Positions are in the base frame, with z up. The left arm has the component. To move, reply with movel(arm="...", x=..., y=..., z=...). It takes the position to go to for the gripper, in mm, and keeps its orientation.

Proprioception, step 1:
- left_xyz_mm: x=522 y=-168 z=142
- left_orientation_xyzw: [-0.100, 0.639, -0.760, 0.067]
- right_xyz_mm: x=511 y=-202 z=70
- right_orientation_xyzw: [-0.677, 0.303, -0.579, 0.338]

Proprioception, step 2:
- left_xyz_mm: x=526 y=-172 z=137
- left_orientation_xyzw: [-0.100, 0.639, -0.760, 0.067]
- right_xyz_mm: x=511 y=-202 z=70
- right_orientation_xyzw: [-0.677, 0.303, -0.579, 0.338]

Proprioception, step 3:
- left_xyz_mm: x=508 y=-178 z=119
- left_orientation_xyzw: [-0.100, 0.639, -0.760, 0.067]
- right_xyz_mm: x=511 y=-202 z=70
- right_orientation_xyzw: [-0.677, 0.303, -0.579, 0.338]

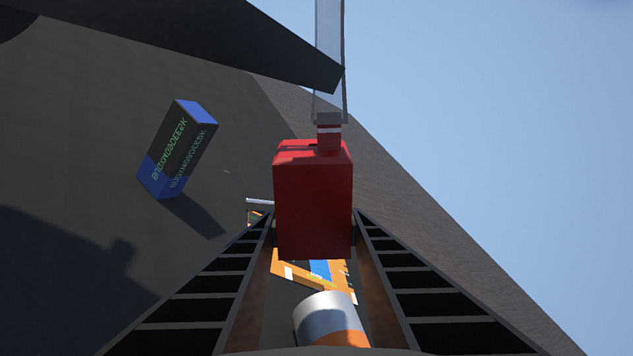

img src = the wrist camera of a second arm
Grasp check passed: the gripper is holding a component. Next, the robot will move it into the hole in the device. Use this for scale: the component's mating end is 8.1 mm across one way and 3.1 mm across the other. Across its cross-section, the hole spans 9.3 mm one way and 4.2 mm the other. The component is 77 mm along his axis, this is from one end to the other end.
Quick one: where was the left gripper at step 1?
x=522 y=-168 z=142
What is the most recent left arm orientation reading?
[-0.100, 0.639, -0.760, 0.067]
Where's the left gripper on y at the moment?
-178
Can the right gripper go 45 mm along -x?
movel(arm="right", x=466, y=-202, z=70)
